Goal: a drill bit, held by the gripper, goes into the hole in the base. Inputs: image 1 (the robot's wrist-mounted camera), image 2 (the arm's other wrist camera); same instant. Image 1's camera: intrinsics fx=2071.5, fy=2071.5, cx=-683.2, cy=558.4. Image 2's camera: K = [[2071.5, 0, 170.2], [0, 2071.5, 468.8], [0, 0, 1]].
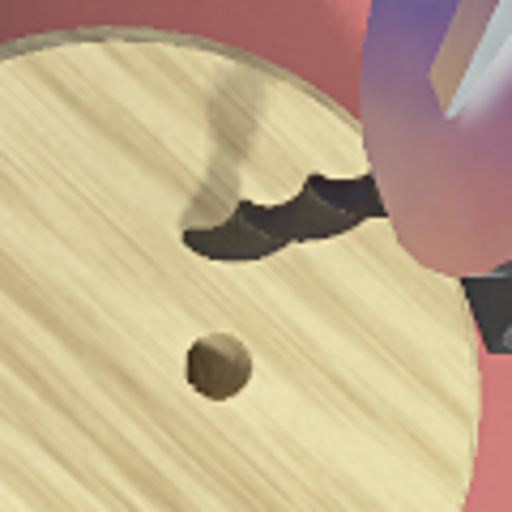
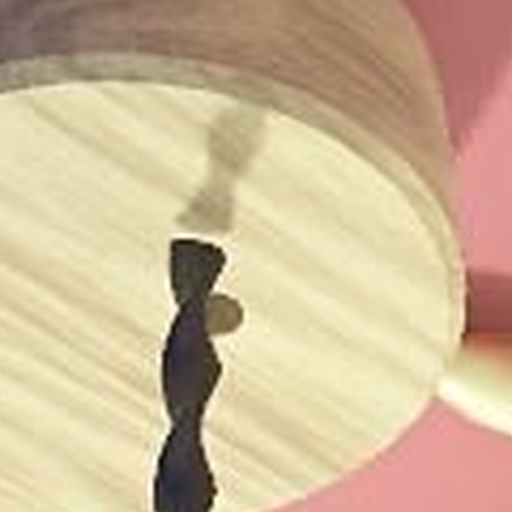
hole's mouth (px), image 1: (219,365)
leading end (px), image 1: (209,242)
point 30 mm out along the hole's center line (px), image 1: (427,331)
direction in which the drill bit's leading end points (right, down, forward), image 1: [0.04, -0.02, 1.00]
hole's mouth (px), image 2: (212,315)
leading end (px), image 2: (197,249)
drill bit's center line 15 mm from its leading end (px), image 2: (190,393)
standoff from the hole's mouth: 1.5 mm
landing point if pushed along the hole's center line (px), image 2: (197,235)
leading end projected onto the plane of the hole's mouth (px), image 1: (201,245)
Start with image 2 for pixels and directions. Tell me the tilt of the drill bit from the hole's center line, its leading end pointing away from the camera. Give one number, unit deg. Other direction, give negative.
0
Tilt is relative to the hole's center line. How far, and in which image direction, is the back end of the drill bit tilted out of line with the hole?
2° to the left
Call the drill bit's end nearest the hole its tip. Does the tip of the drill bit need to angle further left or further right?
Further left
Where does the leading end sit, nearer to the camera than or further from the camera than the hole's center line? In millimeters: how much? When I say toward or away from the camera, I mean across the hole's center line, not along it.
9.4 mm nearer
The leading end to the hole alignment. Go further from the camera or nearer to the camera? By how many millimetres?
9.4 mm further
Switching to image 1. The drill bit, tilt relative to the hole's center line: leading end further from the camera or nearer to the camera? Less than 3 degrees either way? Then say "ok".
ok
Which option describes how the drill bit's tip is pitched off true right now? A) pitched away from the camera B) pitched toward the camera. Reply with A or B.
A
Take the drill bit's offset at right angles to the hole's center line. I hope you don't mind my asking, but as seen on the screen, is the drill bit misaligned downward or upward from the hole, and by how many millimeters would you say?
Upward, 9.4 mm
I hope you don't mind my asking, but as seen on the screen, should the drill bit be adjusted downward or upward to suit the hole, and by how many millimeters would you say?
Downward, 9.4 mm
